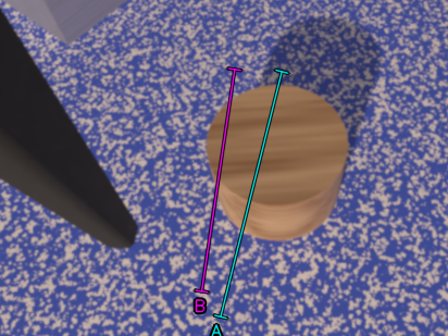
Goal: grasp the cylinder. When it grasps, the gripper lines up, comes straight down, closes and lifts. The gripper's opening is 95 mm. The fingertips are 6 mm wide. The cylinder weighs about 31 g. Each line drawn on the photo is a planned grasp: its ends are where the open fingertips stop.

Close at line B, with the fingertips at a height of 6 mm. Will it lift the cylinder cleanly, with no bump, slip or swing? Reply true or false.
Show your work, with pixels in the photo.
Open fingertips: (201, 291) and (234, 69)
Way in: clear.
The fingers overlap it by 24 mm from their tips.
They only catch its edge, so the first finger pushes it aside.
Answer: false
